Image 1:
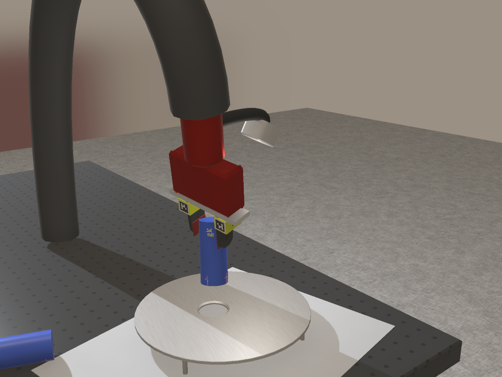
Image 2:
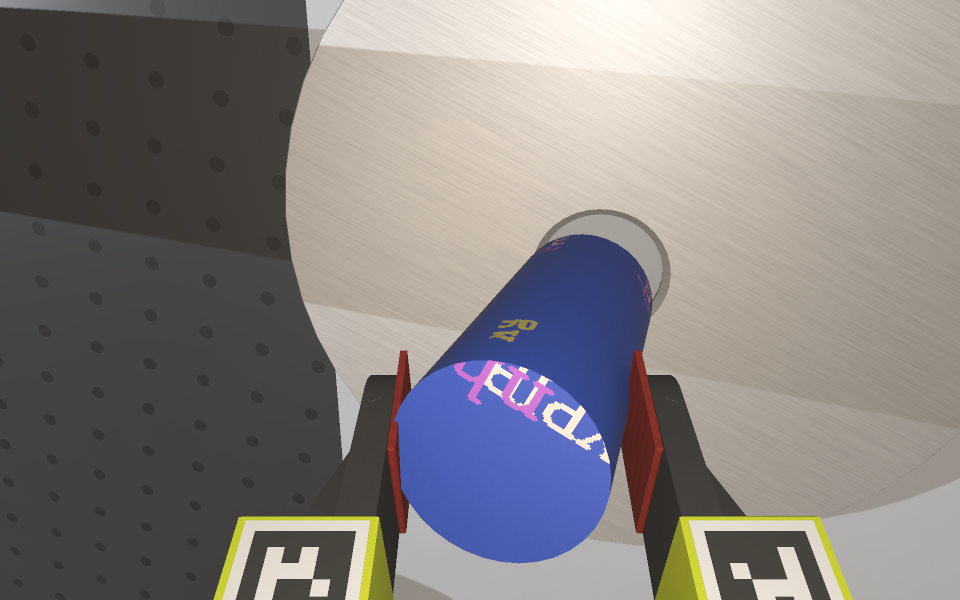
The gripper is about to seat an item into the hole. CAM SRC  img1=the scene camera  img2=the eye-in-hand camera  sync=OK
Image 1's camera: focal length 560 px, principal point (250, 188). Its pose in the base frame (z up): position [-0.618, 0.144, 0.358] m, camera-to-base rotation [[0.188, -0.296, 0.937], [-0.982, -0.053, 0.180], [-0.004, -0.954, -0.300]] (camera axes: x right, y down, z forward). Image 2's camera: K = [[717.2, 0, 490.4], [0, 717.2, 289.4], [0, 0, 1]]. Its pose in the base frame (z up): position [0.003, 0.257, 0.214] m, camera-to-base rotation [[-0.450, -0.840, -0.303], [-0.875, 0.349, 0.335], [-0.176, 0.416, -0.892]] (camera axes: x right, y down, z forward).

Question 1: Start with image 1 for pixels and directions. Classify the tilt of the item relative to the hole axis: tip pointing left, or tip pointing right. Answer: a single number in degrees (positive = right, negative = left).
0
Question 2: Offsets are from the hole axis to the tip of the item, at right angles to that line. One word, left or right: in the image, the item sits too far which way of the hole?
right
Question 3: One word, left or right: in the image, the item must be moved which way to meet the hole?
left
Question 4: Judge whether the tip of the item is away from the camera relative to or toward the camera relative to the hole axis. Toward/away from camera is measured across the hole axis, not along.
Away
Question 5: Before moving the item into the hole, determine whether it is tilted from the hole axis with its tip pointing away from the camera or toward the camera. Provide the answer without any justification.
Toward
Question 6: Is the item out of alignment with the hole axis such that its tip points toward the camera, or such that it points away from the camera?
Toward
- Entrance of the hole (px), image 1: (213, 308)
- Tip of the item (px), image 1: (214, 281)
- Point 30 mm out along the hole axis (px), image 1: (212, 285)
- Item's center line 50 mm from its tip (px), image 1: (213, 239)
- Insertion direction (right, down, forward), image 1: [0.00, 0.95, 0.30]
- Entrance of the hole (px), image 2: (600, 274)
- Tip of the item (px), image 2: (582, 300)
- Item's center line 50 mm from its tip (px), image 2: (533, 394)
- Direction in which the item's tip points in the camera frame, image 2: [0.28, -0.30, 0.91]
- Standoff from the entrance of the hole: 31 mm
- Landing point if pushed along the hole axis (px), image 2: (589, 251)
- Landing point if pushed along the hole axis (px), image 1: (215, 305)
